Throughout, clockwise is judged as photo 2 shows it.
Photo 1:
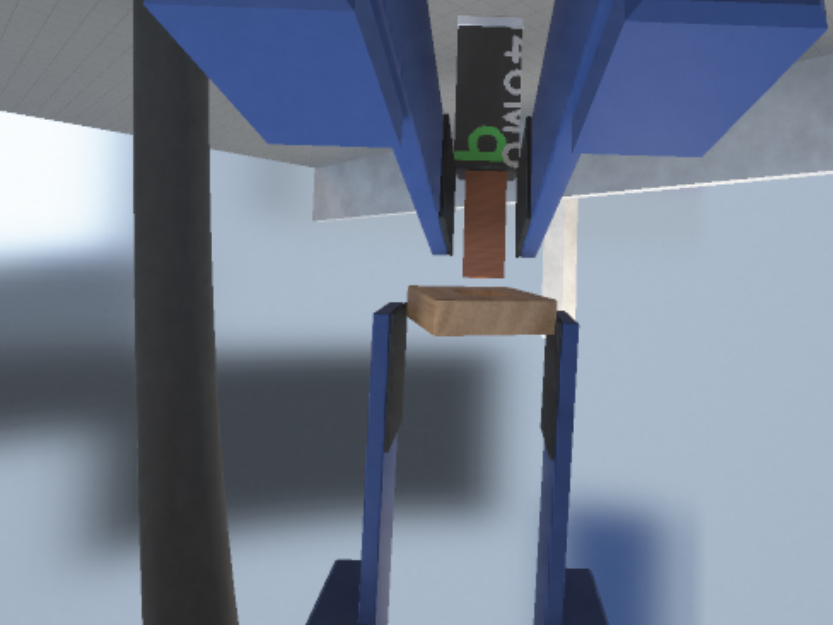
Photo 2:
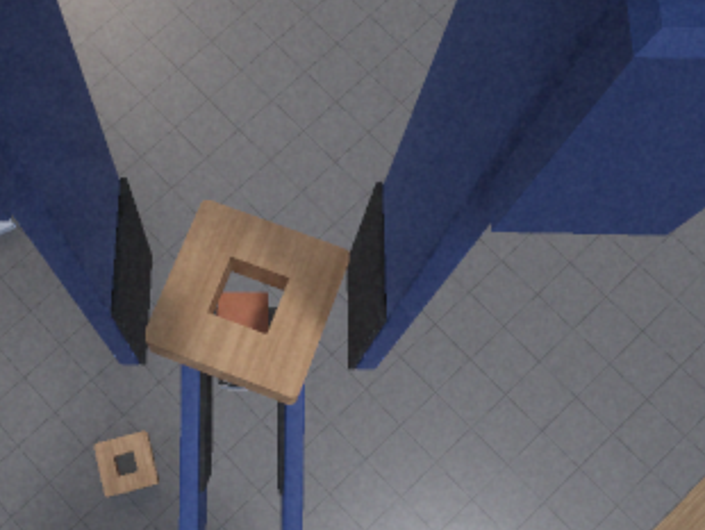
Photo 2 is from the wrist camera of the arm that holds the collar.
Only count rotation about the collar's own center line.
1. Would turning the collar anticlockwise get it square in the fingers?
Yes
